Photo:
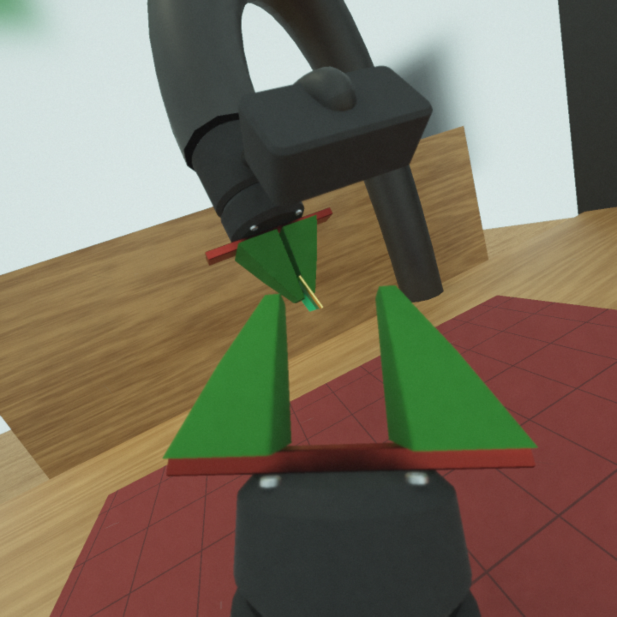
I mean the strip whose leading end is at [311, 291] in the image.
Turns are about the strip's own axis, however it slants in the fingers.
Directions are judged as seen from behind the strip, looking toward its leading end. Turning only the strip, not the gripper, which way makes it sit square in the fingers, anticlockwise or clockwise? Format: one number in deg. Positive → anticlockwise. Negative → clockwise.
11
